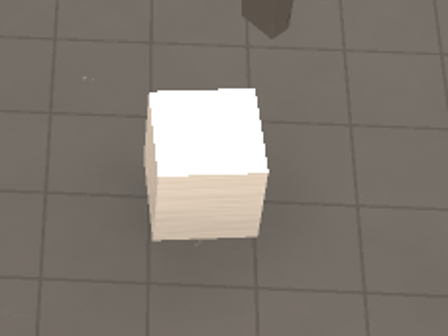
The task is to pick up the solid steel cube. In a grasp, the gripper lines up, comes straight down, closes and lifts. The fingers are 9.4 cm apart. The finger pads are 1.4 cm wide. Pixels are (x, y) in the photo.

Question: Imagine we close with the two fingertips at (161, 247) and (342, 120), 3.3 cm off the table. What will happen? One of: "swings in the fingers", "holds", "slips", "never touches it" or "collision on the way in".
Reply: slips
